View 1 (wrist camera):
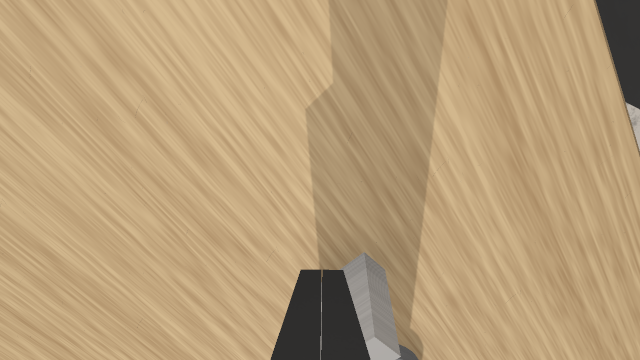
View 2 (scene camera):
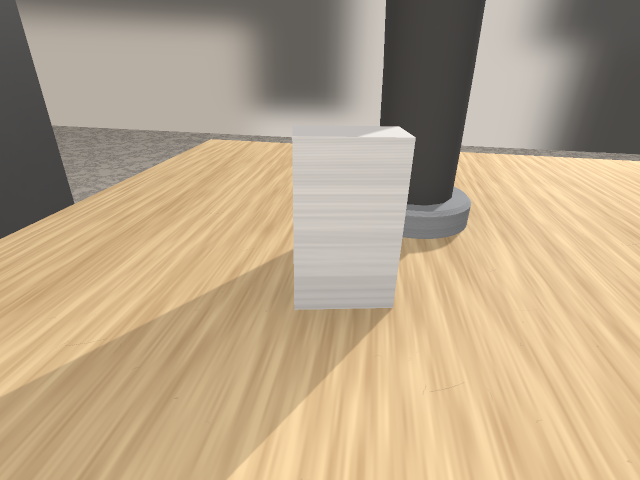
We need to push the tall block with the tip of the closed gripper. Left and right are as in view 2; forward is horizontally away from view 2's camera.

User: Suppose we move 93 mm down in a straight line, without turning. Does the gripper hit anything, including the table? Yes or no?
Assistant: No
